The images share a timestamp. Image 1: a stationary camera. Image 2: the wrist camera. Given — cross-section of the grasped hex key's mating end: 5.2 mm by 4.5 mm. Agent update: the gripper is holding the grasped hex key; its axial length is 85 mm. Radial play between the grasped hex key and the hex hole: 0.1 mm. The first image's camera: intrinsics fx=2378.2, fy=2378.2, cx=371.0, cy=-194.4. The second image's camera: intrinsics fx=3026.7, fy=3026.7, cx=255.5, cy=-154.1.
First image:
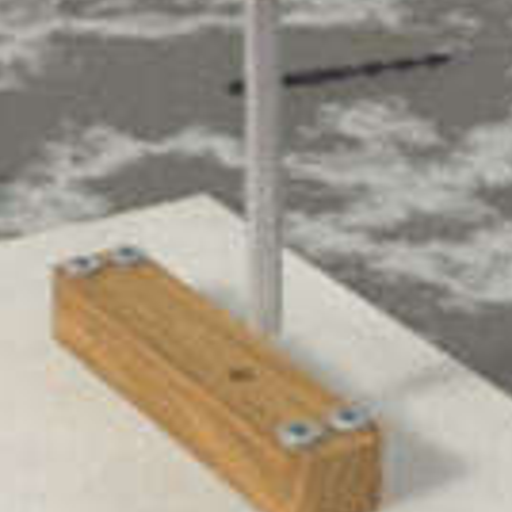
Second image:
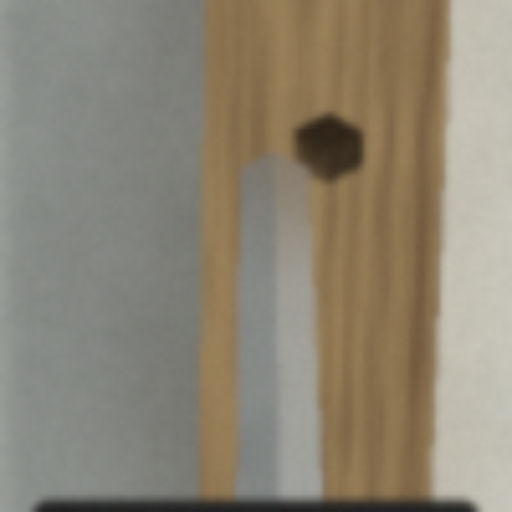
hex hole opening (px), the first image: [244, 375]
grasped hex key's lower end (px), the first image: [265, 329]
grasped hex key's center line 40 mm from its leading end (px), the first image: [263, 83]
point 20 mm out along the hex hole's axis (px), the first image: [247, 252]
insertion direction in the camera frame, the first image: [-0.03, 0.97, 0.23]
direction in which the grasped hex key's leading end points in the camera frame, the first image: [-0.01, 0.96, 0.28]
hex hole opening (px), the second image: [328, 148]
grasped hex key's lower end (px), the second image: [274, 185]
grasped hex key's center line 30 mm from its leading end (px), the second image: [277, 396]
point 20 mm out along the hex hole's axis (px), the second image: [319, 279]
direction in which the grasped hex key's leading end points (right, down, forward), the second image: [0.00, -0.30, 0.95]
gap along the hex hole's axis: 6.6 mm
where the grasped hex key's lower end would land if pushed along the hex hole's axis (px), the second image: [278, 144]
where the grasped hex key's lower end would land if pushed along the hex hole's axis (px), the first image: [264, 370]
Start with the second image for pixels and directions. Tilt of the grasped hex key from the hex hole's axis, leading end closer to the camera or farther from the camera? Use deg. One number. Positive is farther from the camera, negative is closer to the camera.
1
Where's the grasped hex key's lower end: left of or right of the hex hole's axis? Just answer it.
left
